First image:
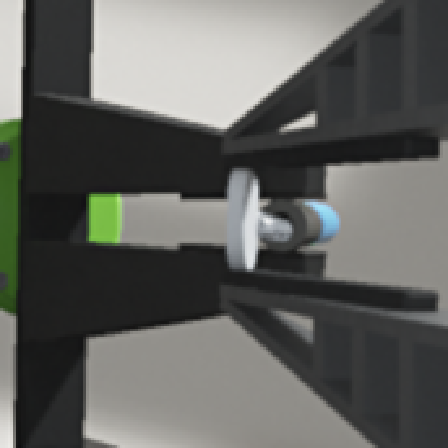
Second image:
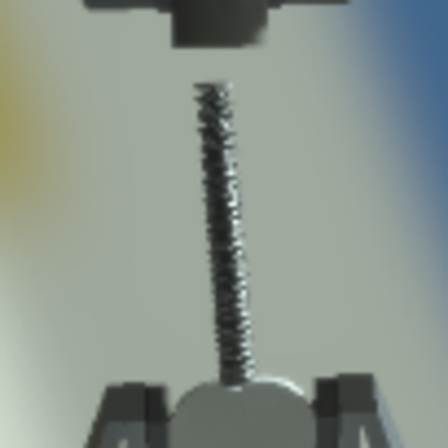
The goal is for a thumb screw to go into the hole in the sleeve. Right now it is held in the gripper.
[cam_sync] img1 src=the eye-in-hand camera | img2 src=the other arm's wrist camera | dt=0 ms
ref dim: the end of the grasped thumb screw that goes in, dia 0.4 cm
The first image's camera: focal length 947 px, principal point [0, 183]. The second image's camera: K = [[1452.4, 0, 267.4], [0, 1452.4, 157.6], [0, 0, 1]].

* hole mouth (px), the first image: [280, 225]
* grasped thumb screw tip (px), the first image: [281, 230]
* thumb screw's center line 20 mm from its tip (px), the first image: [261, 225]
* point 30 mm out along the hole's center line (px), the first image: [249, 226]
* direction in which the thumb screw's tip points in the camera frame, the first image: [0.42, 0.09, 0.90]
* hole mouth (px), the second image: [220, 46]
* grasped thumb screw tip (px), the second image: [212, 82]
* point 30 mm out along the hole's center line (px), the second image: [230, 347]
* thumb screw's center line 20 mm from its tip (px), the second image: [229, 281]
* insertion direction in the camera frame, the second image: [-0.03, -0.99, -0.10]
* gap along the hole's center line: 3.5 mm
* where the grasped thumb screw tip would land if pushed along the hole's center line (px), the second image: [211, 46]
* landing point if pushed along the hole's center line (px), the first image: [284, 230]
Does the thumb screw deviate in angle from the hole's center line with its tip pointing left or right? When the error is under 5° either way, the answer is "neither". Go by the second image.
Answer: neither
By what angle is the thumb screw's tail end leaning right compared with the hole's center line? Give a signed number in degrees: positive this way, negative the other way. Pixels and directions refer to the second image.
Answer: 3
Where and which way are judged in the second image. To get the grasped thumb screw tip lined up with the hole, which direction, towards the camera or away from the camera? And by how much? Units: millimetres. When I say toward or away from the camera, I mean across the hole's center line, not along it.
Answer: 0.6 mm towards
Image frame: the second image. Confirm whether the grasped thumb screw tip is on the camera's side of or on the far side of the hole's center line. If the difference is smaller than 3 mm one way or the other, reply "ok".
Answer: ok
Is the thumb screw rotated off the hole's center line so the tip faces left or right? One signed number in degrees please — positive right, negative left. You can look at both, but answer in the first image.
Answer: 0
